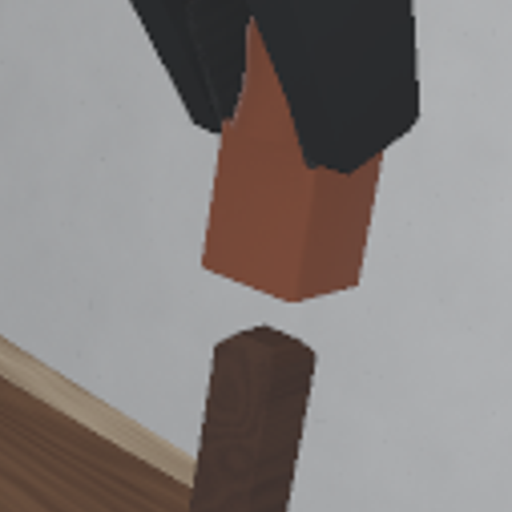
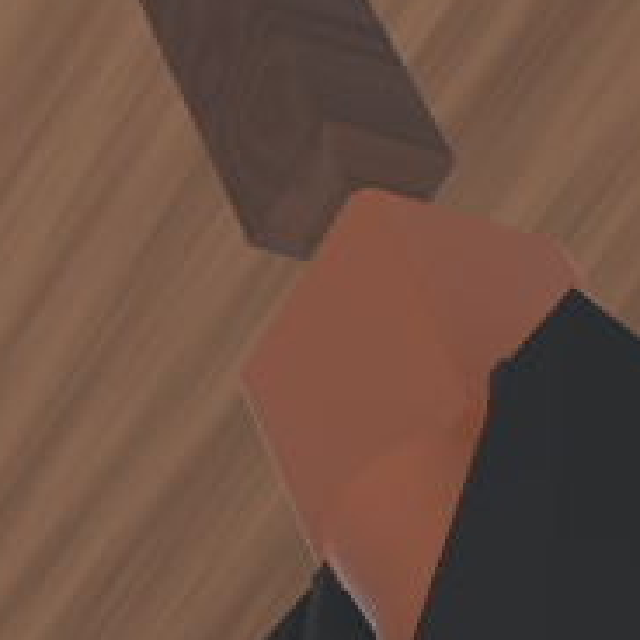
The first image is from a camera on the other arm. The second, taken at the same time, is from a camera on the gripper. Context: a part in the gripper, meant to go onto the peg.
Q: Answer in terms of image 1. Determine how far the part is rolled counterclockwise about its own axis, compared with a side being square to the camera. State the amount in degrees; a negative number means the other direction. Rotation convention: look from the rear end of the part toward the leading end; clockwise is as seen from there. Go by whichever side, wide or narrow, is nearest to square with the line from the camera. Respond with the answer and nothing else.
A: -35

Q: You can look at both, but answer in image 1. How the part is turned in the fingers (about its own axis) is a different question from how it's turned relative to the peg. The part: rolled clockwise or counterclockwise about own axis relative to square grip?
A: Counterclockwise

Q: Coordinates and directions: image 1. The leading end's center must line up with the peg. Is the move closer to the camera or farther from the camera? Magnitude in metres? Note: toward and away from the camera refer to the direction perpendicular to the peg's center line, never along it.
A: 0.0003 m farther

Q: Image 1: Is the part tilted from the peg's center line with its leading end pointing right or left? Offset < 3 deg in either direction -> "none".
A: none

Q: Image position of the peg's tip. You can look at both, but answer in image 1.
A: [268, 336]

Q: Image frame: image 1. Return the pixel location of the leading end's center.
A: [280, 276]

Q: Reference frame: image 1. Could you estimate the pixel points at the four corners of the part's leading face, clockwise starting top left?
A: [196, 266], [270, 251], [361, 286], [291, 305]

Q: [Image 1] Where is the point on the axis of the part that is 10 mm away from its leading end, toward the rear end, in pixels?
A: [292, 206]

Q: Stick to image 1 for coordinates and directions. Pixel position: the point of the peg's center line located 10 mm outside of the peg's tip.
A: [280, 267]

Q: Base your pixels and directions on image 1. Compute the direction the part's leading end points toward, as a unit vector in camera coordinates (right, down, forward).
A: [-0.16, 0.94, 0.29]

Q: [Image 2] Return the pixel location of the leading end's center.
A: [401, 311]

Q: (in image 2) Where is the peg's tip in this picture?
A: [363, 222]

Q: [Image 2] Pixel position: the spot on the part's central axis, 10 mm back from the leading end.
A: [453, 415]

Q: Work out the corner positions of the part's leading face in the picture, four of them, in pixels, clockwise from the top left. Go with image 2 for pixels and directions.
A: [356, 180], [569, 241], [442, 431], [229, 382]

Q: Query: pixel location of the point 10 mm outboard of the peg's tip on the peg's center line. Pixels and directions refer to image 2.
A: [412, 319]

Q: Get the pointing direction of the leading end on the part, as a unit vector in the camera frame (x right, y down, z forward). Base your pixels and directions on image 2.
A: [-0.37, -0.61, 0.71]

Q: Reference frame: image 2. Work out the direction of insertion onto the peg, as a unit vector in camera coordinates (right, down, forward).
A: [-0.37, -0.61, 0.70]

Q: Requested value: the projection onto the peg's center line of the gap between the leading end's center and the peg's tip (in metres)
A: 0.0088

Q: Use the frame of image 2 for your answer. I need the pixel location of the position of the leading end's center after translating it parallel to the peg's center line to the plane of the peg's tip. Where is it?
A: [358, 225]

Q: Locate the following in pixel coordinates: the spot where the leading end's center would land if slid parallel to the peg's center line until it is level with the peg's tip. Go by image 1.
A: [269, 337]
